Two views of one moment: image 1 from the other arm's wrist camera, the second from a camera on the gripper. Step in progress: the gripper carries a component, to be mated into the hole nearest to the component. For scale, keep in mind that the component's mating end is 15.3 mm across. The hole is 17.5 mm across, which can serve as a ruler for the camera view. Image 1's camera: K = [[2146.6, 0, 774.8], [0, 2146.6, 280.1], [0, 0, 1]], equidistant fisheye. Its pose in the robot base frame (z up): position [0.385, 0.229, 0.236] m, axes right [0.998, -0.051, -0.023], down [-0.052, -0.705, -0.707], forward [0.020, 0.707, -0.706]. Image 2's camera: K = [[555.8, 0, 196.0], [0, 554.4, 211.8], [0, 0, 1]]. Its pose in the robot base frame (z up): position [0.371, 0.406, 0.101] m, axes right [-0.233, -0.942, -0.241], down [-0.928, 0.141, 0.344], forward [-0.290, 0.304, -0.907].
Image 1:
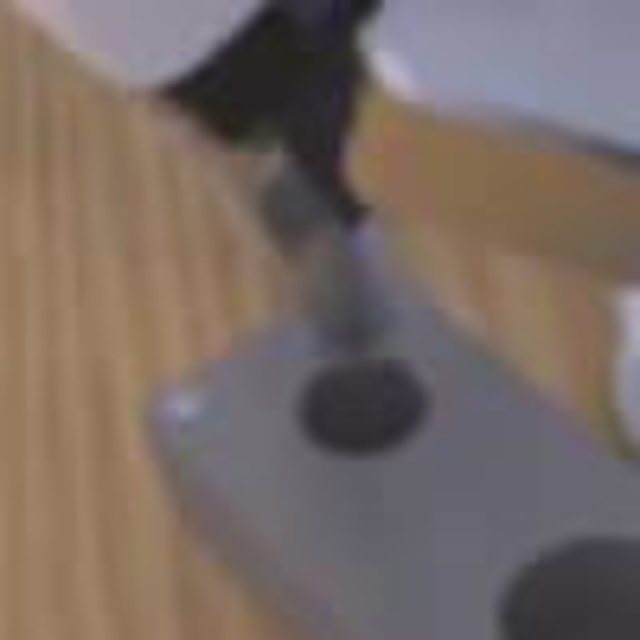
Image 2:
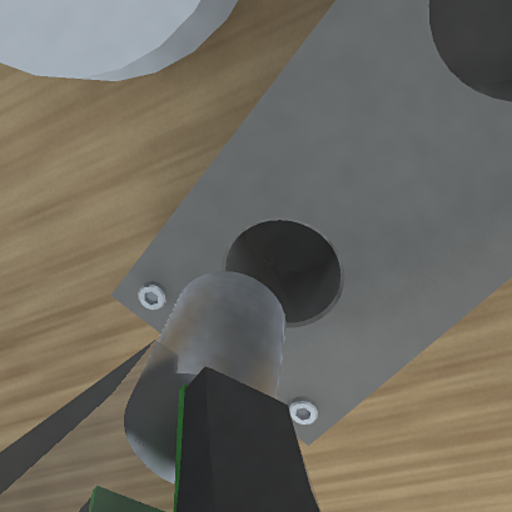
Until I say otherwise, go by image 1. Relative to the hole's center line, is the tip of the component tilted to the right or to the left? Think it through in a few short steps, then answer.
Tip at [351, 315]
10 mm back along its center line: [336, 262]
If it were straight, that would be at [338, 261]
The difference has a component of 2.7 px to the left
At about 7.69 px/mm, that's 2.7 / 7.69 = 0.4 mm
Its back end leans asin(0.4 / 10) = 2° that way, so its tip points to the right
Answer: Right
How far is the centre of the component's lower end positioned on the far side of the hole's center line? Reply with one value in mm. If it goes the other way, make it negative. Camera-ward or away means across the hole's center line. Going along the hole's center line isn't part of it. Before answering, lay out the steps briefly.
Image 1: tip at [351, 315], hole at [364, 404]
Image 2: tip at [230, 318], hole at [281, 274]
Let g be the gap along the axis, d the offset away from image 1's camera, and s the offset to the right in image 1
s ≈ 1.0 mm
In image 1 it looks 11.8 mm out along the axis: 0.69 g + 0.73 d = 11.8
In image 2 it looks -5.4 mm across the axis (right is positive): -0.8 d - 0.6 s = -5.4
Solving: g = 10.8 mm, d = 6.0 mm
Answer: 6.0
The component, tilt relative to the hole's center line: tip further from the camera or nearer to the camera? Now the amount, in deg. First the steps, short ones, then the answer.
If it were straight, the component would be seen about 46° from end-on
It's seen about 45° from end-on
Its back end leans 46 - 45 = 1° nearer to the camera, so its tip points further from the camera
Answer: Further, 1°
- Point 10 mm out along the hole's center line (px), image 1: [352, 353]
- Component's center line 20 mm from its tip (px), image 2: [199, 421]
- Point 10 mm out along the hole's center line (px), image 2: [273, 307]
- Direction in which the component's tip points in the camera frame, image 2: [0.22, -0.37, 0.90]
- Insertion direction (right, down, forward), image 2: [0.24, -0.34, 0.91]
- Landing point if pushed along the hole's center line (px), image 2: [243, 282]
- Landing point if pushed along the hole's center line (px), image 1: [364, 371]
